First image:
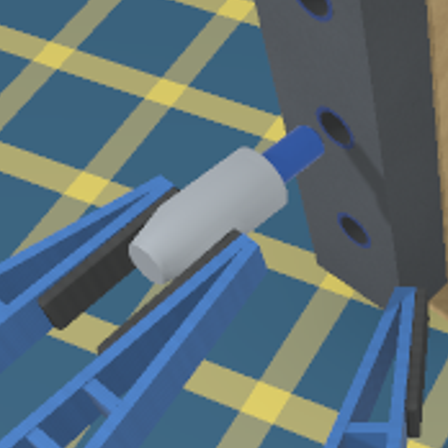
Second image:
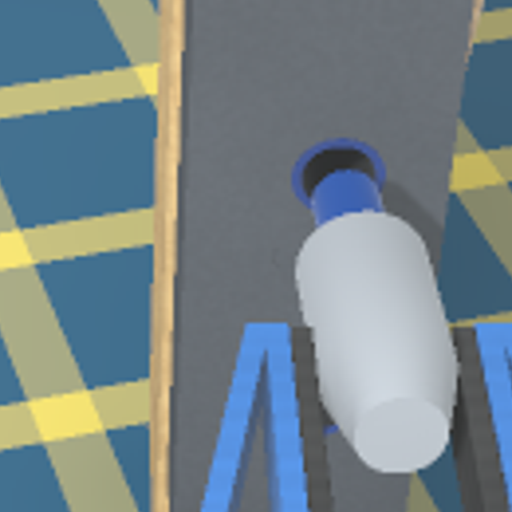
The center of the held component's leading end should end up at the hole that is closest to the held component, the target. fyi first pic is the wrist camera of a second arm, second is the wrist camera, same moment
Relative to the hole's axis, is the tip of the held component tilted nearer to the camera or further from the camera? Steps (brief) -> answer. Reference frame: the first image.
If it were straight, the held component would be seen about 65° from end-on
It's seen about 60° from end-on
Its tail end leans 65 - 60 = 5° nearer to the camera, so its tip points further from the camera
Answer: Further

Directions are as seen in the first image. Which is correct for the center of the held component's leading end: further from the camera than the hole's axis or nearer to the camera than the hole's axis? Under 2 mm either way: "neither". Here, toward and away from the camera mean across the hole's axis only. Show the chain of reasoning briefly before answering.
The first image: tip at [314, 137], hole at [335, 127]
The second image: tip at [344, 194], hole at [338, 177]
Let g be the gap along the axis, d the offset away from the first image's camera, and s the offset downward in the first image
s ≈ -0.9 mm
In the first image it looks 3.4 mm out along the axis: 0.9 g + 0.44 d = 3.4
In the second image it looks 0.3 mm across the axis (right is positive): -0.75 d + 0.67 s = 0.3
Solving: g = 4.4 mm, d = -1.2 mm
Answer: neither

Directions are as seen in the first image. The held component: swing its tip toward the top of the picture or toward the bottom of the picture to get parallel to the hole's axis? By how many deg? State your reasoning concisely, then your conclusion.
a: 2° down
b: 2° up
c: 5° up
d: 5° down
Tip at [314, 137]
30 mm back along its center line: [160, 254]
If it were straight, that would be at [161, 264]
The difference has a component of 9.3 px toward the top of the picture
At about 7.53 px/mm, that's 9.3 / 7.53 = 1.2 mm
Its tail end leans asin(1.2 / 30) = 2° that way, so its tip points toward the bottom of the picture
Answer: b

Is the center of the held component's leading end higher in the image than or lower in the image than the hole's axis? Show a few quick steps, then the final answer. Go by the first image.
Tip at [314, 137], hole at [335, 127]
Gap along the axis ≈ 4.3 mm
Pushed straight in, it lands at [333, 121]
Its miss has a component of 5.8 px toward the top of the picture
Scale that way ≈ 6.75 px/mm
Offset = 5.8 / 6.75 = 0.9 mm
Answer: Higher
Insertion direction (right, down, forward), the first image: [0.62, -0.65, 0.44]
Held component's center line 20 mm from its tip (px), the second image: [377, 333]
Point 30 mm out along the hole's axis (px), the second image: [376, 419]
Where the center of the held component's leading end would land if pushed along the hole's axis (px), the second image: [339, 163]
